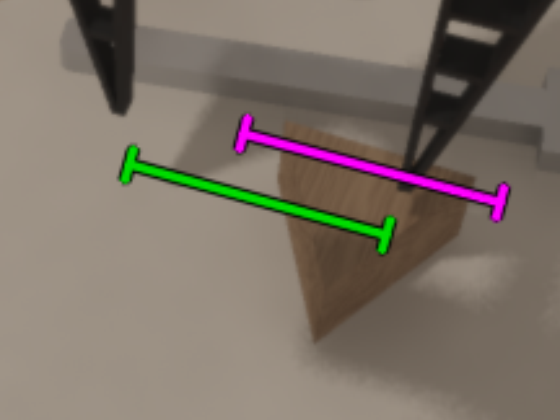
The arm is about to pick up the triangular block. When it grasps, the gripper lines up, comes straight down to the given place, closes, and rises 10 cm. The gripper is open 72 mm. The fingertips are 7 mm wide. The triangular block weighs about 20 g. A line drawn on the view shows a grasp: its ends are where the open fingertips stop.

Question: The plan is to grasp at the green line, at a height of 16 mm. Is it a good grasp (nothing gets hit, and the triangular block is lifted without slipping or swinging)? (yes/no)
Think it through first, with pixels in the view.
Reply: Open fingertips: (129, 164) and (386, 235)
Way in: a finger hits the triangular block at (402, 227).
Answer: no
